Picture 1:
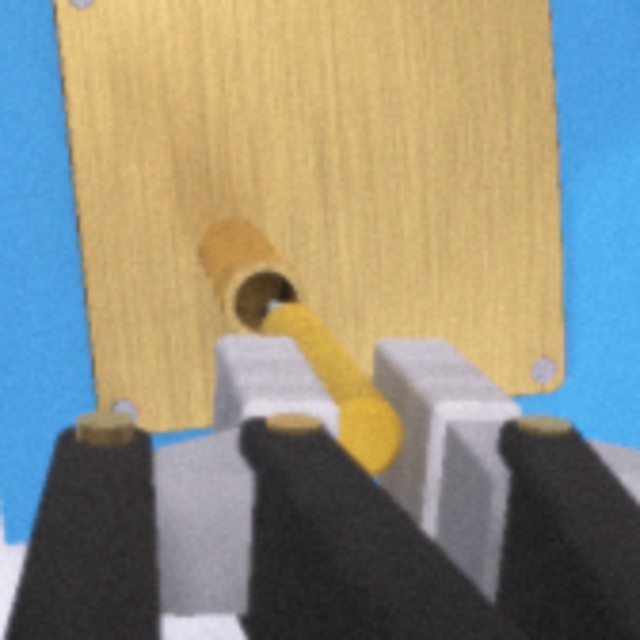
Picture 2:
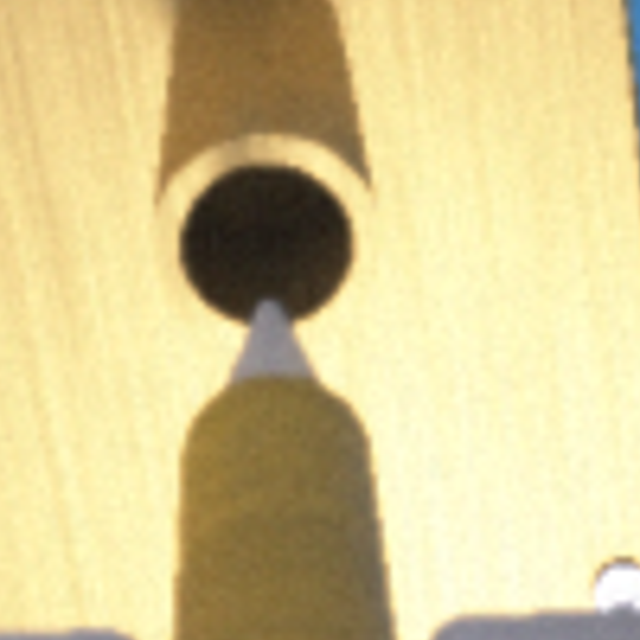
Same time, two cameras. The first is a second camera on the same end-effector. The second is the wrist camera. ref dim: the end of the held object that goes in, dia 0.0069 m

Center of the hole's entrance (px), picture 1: (266, 302)
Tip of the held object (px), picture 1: (273, 305)
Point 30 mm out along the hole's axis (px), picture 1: (295, 348)
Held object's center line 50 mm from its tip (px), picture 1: (333, 396)
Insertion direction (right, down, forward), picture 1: [0.00, -0.27, 0.96]
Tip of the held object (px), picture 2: (269, 313)
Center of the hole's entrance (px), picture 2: (266, 246)
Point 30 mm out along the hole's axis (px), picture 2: (276, 470)
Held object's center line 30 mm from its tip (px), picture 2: (281, 575)
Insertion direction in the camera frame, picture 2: [0.02, -0.46, 0.89]
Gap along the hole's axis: 7.7 mm
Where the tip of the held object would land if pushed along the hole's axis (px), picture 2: (267, 265)
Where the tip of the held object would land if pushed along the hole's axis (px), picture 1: (266, 295)
